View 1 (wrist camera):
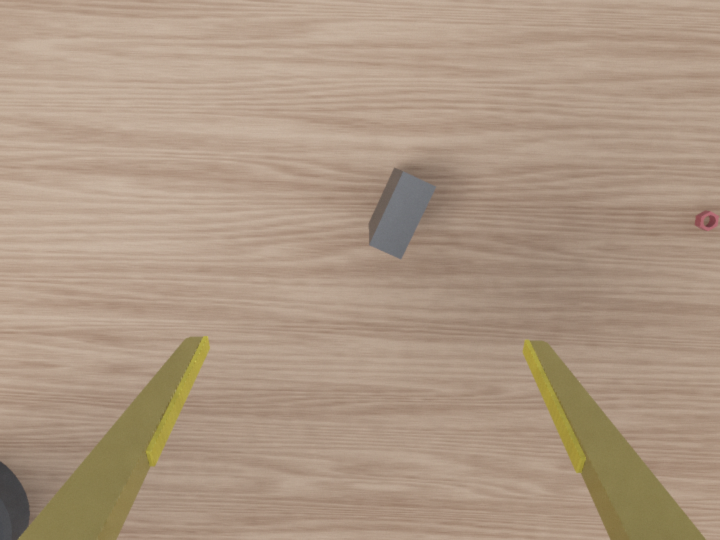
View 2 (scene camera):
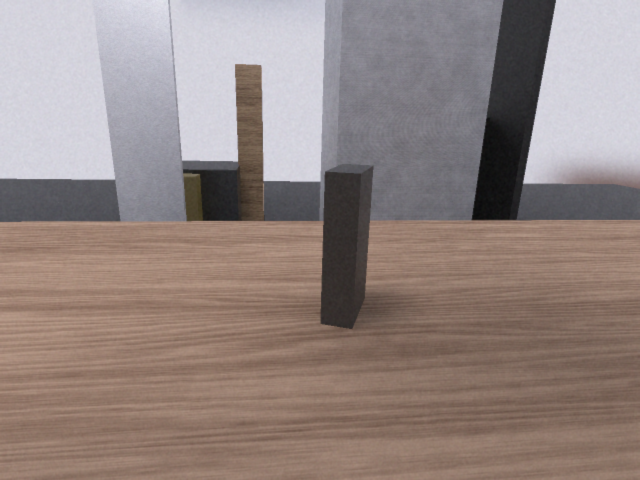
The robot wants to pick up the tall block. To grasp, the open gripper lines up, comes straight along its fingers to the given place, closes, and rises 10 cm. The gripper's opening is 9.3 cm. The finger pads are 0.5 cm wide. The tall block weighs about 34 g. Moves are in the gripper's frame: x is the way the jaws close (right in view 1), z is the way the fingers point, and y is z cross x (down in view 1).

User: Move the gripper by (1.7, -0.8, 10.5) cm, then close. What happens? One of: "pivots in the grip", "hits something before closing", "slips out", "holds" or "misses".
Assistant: holds

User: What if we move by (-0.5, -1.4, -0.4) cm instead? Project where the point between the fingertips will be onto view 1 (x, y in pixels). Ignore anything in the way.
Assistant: (349, 309)

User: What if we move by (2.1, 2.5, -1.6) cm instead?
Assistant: (436, 446)

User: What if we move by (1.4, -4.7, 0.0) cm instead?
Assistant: (421, 191)

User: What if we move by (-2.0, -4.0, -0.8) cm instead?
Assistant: (284, 230)

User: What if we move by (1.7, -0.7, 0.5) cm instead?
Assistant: (424, 315)

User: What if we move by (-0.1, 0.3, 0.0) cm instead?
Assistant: (362, 353)

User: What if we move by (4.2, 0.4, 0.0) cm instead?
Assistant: (506, 355)
